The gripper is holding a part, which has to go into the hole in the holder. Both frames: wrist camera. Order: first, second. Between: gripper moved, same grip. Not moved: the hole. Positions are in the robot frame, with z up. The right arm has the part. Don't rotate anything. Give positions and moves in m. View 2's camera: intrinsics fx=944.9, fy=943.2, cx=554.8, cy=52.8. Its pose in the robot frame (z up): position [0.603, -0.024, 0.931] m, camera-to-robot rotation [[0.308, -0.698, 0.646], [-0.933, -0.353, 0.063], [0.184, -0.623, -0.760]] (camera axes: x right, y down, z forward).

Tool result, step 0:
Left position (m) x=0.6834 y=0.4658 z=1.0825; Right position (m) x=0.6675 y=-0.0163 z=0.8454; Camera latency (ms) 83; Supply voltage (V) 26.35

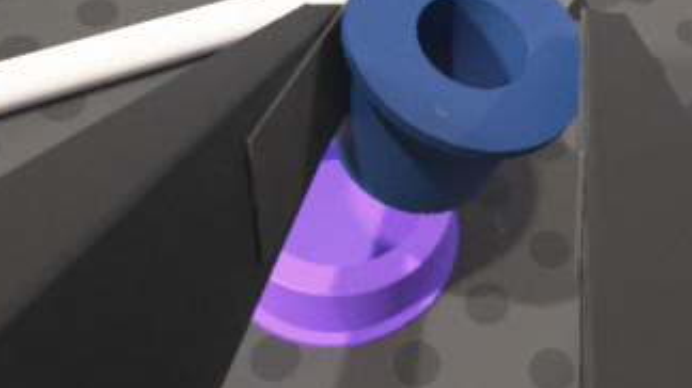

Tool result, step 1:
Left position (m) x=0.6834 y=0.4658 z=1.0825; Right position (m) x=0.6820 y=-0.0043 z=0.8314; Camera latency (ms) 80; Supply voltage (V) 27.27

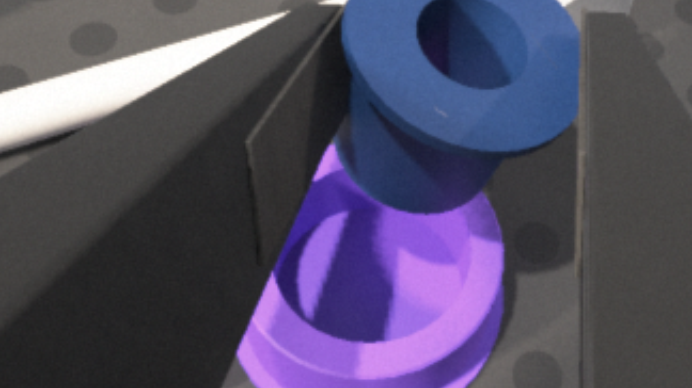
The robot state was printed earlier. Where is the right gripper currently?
x=0.6820 y=-0.0043 z=0.8314

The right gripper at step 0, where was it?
x=0.6675 y=-0.0163 z=0.8454

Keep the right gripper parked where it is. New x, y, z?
x=0.6820 y=-0.0043 z=0.8314

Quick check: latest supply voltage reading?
27.27 V
